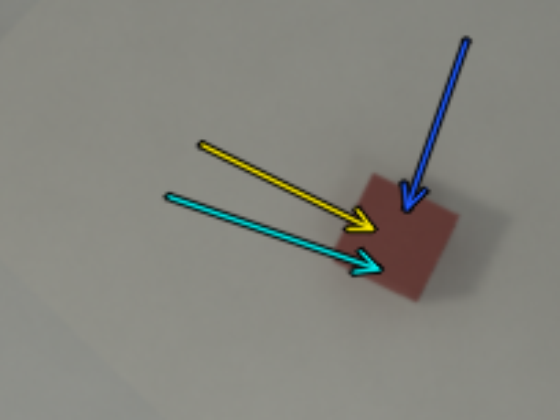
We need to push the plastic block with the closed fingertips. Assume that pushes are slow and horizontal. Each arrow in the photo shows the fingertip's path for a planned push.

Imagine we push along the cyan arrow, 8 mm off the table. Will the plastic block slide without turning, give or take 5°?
No.
